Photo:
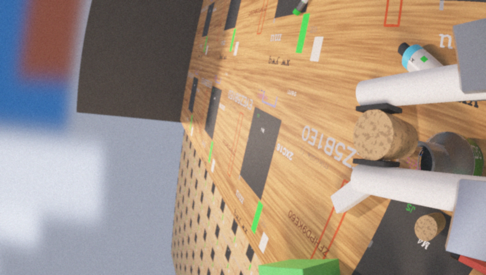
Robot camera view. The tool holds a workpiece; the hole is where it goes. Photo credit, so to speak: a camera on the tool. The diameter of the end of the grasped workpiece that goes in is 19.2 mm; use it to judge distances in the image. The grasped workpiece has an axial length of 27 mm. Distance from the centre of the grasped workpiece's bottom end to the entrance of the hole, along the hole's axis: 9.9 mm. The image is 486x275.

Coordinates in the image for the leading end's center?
(403, 140)
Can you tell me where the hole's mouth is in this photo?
(414, 163)
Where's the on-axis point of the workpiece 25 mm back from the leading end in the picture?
(374, 135)
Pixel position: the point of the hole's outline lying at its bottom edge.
(412, 183)
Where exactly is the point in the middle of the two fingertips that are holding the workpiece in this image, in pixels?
(362, 135)
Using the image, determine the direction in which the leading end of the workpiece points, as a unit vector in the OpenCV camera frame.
[0.91, 0.08, 0.41]
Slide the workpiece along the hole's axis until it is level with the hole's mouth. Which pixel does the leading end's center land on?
(411, 141)
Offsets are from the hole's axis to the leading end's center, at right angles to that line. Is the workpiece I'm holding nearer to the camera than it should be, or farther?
It's farther than it should be.
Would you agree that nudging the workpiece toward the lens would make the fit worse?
No
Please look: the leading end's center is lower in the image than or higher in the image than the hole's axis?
Higher
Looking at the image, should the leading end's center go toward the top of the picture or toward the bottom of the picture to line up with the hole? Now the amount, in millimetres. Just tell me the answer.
Down, 11 mm
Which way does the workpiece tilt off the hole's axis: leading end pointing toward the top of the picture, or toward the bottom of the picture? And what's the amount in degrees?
0°
